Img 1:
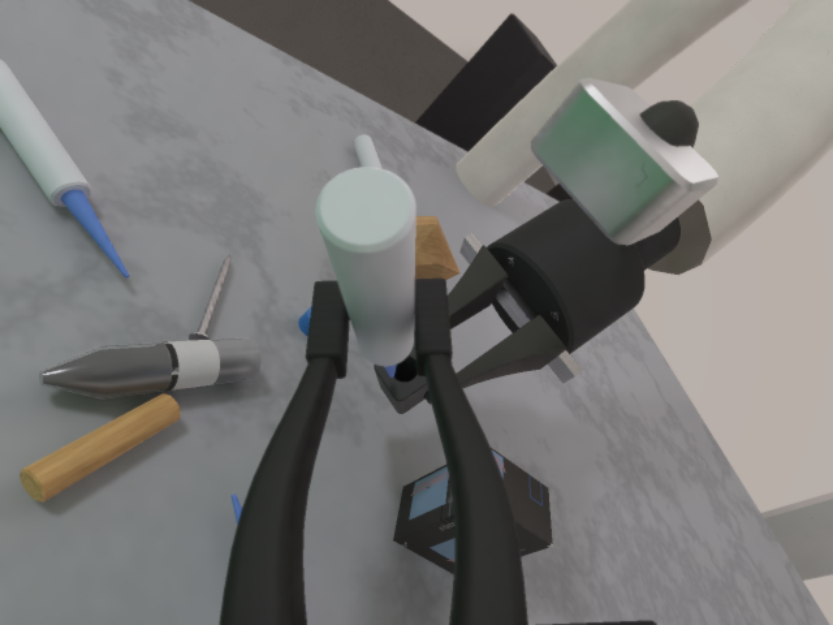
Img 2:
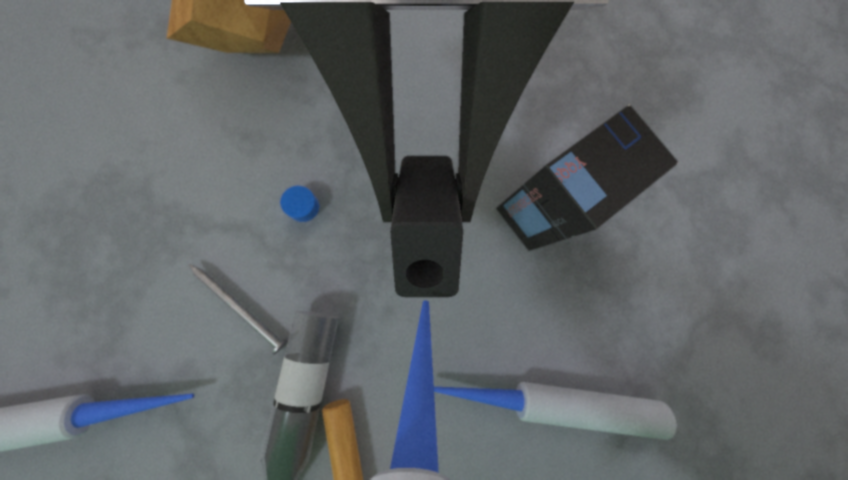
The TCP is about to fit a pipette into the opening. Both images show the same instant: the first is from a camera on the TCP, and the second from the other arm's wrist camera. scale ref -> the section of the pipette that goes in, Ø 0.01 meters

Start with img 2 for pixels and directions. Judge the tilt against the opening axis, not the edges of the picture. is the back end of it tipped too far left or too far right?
left
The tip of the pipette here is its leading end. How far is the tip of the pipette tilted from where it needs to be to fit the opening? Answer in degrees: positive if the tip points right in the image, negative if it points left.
+3°
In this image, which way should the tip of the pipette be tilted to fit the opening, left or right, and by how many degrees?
Left, 3 degrees
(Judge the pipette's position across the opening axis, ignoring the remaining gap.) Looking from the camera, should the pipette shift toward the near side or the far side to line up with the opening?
Near side
